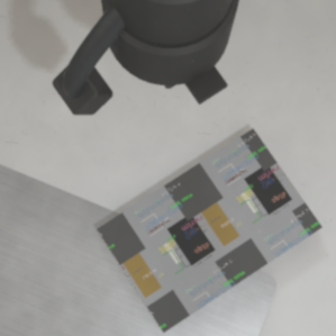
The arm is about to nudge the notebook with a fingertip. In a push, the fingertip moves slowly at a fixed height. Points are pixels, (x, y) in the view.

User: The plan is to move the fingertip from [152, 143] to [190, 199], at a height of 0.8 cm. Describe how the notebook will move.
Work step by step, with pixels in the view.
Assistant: In the view, it goes mostly down.
The center of mass is at [208, 229].
The push's line passes through the center of mass.
Pushing down, through the center of mass, slides it with almost no turn.
Answer: It slides along with almost no turn.
